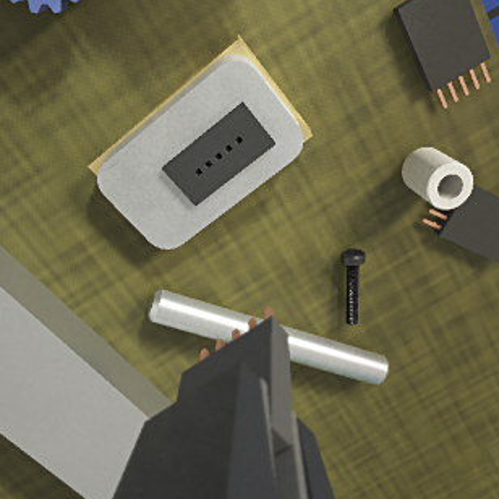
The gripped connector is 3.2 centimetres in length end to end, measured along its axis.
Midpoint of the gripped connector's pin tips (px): [236, 331]
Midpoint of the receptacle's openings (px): [218, 156]
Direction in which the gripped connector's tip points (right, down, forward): [0.06, -0.46, 0.88]
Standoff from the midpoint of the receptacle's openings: 77.1 mm
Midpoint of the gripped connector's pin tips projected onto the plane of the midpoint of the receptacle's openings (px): [224, 174]
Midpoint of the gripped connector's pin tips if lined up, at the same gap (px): [227, 306]
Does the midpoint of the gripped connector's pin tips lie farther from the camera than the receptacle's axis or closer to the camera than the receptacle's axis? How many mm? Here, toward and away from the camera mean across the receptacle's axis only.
5.1 mm farther
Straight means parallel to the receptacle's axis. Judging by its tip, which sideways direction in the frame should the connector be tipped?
Left
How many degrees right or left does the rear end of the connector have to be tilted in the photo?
5° right.
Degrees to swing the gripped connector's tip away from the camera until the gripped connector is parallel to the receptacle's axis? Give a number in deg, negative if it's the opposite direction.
-2
